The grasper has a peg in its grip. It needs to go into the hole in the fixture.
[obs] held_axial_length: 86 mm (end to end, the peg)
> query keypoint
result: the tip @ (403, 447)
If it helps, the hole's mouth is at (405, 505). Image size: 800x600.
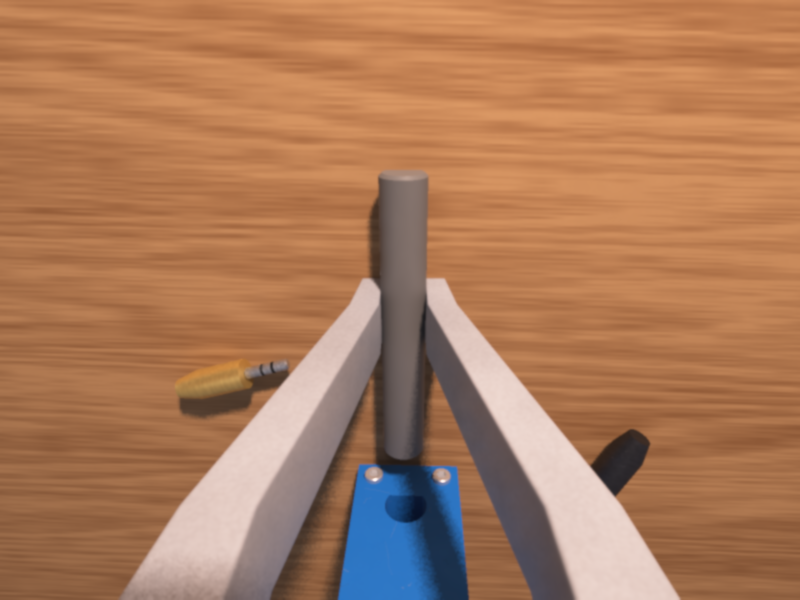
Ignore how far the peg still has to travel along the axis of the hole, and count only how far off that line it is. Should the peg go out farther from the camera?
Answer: No
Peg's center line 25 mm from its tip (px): (403, 381)
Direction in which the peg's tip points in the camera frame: [0.00, 0.92, 0.40]
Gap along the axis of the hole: 13.0 mm
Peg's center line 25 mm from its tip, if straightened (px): (403, 381)
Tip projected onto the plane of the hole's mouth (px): (403, 478)
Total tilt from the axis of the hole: 0.6 degrees
